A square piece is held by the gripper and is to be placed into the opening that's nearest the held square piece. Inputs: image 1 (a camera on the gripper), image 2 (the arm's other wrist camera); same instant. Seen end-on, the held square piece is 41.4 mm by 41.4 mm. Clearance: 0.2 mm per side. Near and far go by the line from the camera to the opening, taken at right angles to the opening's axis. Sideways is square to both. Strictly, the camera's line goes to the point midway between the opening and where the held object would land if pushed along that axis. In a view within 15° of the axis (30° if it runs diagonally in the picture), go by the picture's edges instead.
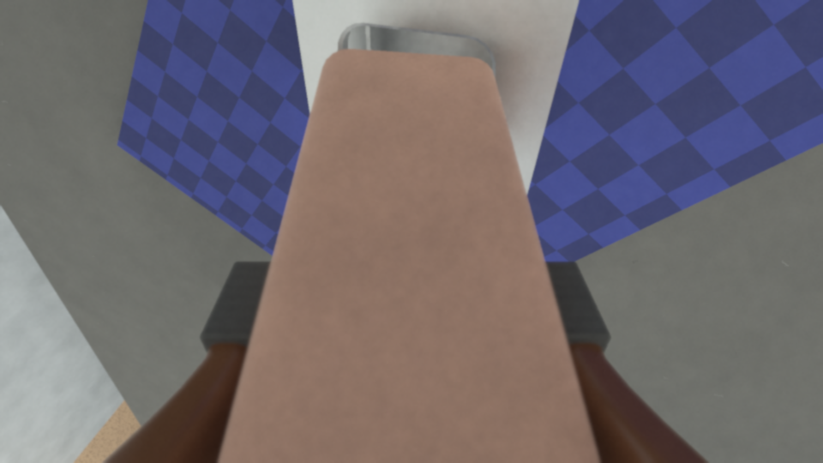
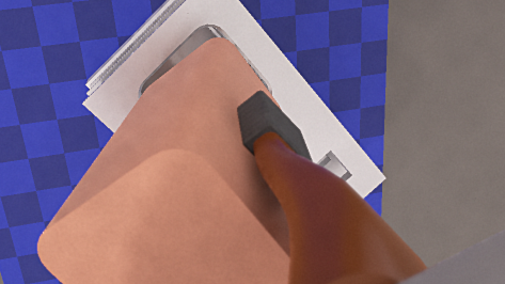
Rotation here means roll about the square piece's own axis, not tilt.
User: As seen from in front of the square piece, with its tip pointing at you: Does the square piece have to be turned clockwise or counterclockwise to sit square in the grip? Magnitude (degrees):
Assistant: 4 degrees clockwise
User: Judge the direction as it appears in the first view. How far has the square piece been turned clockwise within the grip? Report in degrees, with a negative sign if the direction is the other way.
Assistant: 4
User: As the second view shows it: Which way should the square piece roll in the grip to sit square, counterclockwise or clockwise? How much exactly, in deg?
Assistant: 4 degrees counterclockwise
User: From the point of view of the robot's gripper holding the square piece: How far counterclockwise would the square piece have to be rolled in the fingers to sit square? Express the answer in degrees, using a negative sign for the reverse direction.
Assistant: 4
